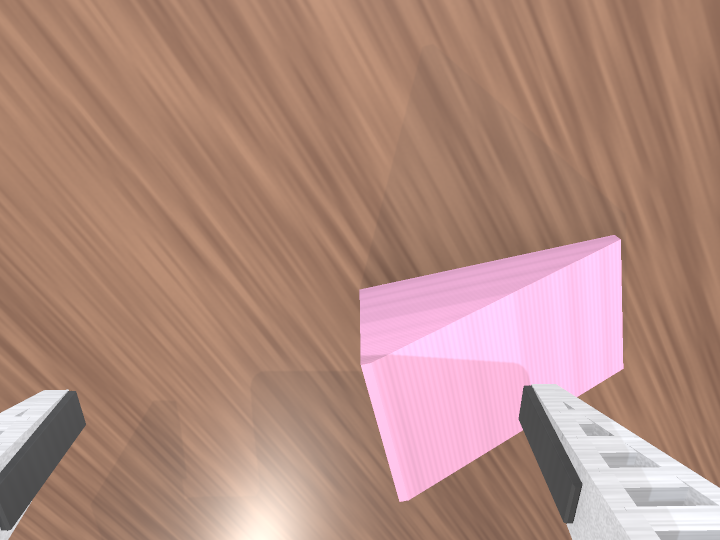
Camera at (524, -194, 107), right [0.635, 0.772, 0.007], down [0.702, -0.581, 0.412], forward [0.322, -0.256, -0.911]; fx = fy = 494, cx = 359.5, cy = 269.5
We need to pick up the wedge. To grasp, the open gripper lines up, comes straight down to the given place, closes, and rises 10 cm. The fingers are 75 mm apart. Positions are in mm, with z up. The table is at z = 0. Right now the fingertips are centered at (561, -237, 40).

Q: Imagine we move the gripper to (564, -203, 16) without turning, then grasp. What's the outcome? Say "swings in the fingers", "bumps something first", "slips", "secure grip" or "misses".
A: misses

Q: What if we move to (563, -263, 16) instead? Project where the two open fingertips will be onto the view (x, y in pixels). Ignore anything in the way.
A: (67, 402) and (396, 398)

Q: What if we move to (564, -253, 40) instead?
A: (39, 462) and (452, 456)
